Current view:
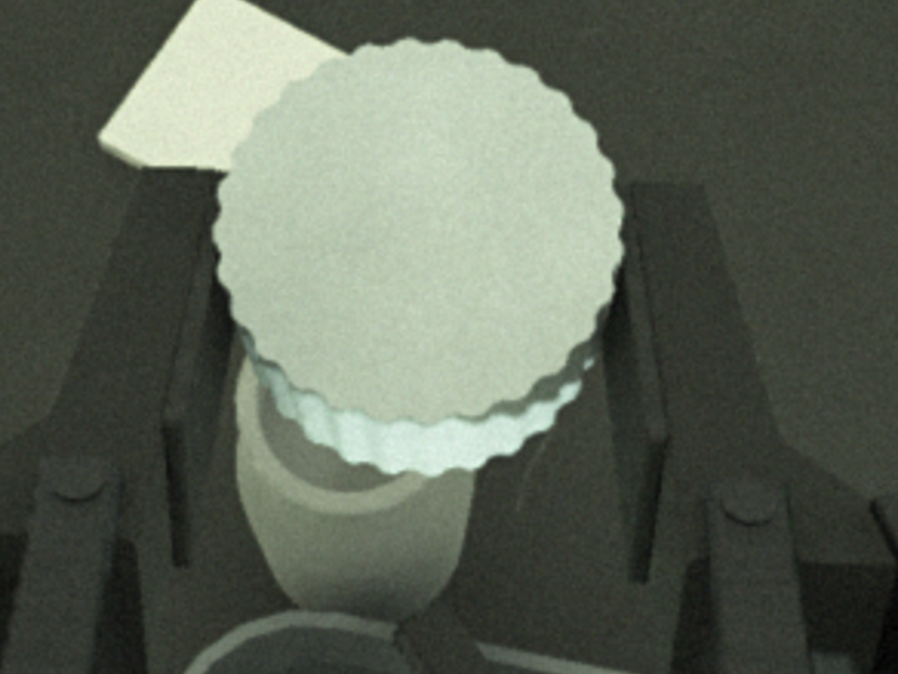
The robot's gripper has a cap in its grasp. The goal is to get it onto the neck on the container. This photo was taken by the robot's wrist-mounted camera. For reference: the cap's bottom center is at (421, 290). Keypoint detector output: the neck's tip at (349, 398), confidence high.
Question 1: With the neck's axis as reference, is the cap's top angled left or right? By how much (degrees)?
Left, 2 deg
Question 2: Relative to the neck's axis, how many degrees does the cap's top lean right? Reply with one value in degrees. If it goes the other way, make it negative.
-2
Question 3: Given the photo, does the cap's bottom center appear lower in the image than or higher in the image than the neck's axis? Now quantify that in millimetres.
Lower, 8 mm
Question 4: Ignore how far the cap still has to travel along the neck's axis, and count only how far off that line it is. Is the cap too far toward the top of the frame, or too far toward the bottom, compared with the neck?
Too far toward the bottom
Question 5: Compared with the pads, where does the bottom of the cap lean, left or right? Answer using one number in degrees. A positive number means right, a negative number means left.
+2
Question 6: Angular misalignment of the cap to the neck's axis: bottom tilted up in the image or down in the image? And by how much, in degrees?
Down, 1 deg
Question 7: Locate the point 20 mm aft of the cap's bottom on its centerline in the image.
(418, 226)
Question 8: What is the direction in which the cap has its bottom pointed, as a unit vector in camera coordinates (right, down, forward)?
[0.03, 0.45, 0.89]
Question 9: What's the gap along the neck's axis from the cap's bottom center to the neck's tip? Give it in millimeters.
Unclear from nearly end-on: about 64 to 91 mm. A side view would settle it.
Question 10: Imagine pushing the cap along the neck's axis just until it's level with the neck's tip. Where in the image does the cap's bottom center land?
(415, 446)
